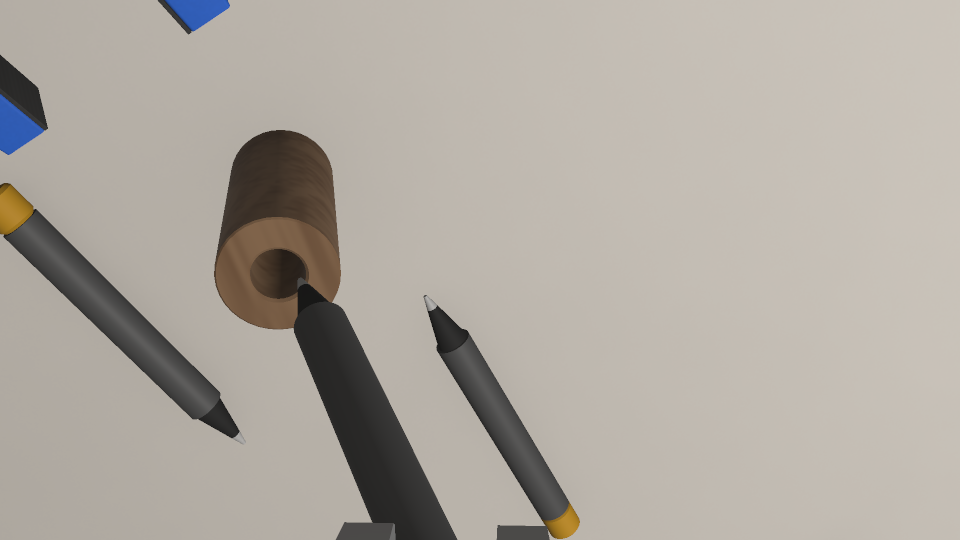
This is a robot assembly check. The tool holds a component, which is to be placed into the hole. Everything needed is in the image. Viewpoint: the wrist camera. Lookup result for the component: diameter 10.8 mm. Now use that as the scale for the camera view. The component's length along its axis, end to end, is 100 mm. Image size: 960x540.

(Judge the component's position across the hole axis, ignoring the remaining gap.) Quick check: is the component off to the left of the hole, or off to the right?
It's off to the right.
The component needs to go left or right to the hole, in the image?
Left
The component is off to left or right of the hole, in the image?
Right
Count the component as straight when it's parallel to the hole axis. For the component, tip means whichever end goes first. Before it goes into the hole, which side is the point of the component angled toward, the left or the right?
It's angled toward the left.
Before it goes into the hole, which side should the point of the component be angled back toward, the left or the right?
It should be angled back toward the right.
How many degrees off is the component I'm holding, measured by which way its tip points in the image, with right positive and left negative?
-13°
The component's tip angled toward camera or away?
toward
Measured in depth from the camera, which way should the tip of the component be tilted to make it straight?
Away from the camera
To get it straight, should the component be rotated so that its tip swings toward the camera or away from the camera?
Away from the camera
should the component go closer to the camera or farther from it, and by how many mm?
farther from the camera, 3 mm
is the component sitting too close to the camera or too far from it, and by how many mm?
too close to the camera, 3 mm
